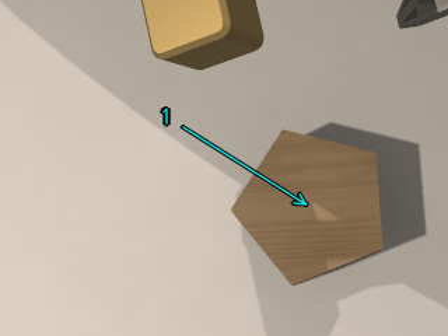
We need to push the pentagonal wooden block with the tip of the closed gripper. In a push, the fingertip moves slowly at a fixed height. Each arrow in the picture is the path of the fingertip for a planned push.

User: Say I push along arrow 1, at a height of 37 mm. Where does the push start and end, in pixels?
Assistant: From [182, 126] to [305, 204]

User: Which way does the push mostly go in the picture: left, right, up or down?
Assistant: right

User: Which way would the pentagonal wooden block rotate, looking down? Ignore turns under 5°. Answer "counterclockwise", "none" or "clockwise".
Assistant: none
